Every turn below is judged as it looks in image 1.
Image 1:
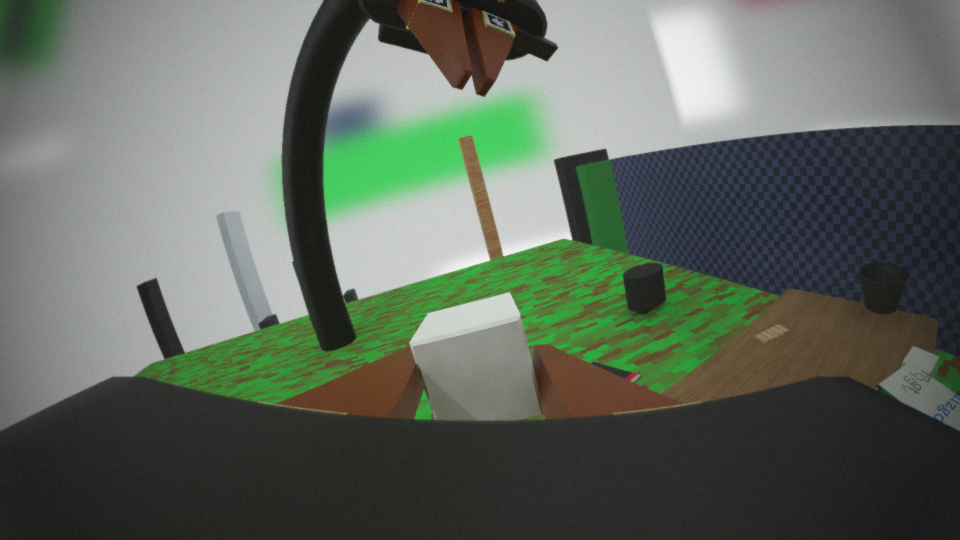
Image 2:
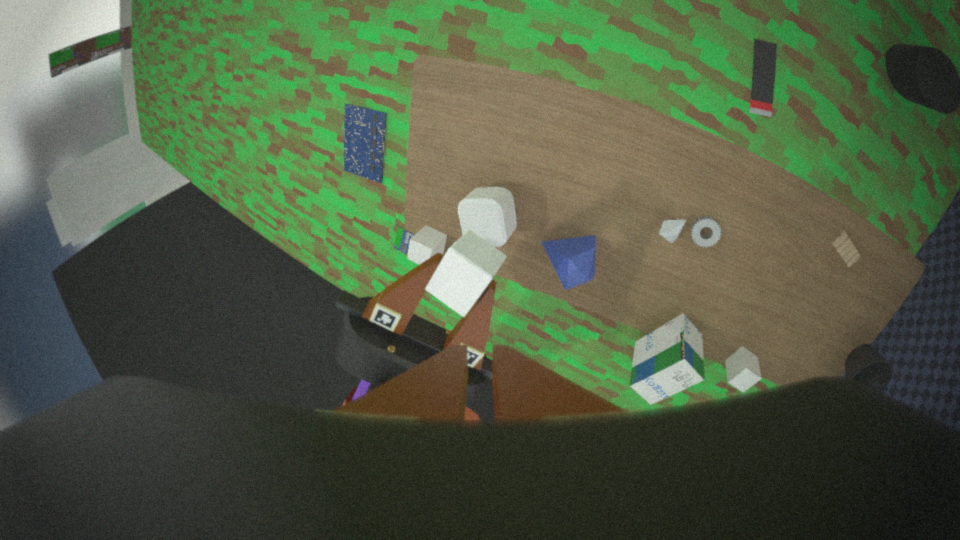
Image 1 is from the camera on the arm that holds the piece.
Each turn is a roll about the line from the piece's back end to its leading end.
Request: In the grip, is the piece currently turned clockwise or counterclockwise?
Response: counterclockwise
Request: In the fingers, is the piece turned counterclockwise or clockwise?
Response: counterclockwise
